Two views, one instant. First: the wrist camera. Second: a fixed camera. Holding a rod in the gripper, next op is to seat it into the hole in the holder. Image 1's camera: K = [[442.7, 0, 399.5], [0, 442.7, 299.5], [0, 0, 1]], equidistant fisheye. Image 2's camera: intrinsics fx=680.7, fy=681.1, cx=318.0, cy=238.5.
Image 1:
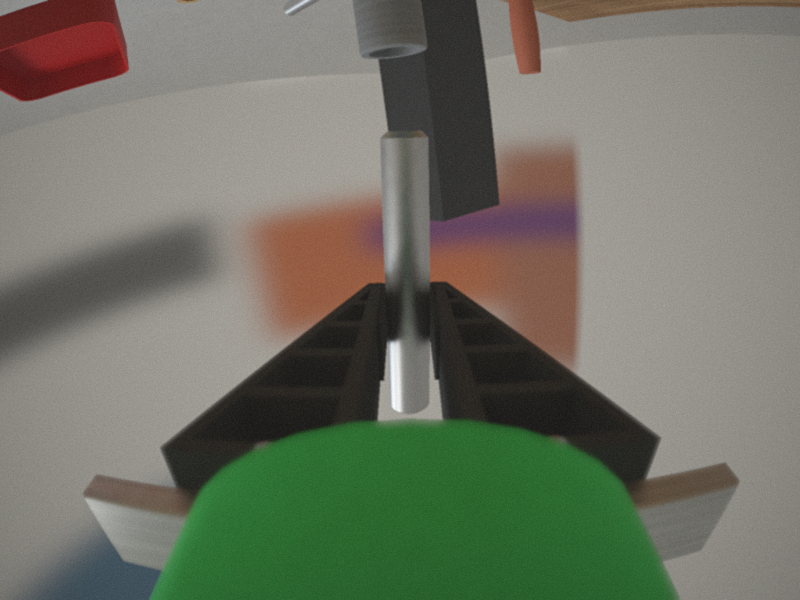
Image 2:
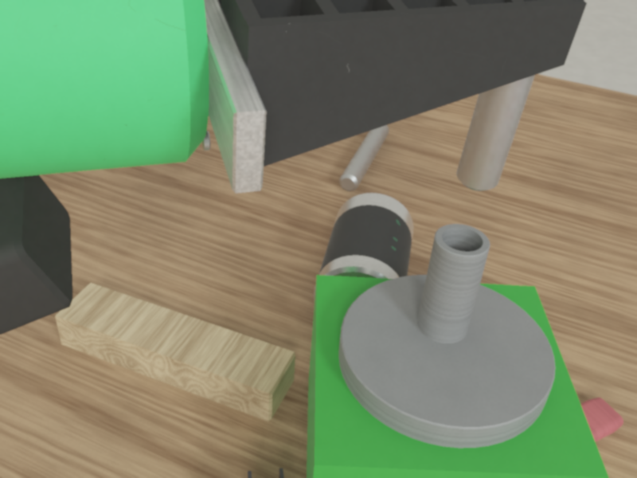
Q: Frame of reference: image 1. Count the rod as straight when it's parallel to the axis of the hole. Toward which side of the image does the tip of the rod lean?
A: Right

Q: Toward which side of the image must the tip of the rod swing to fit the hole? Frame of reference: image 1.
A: Left
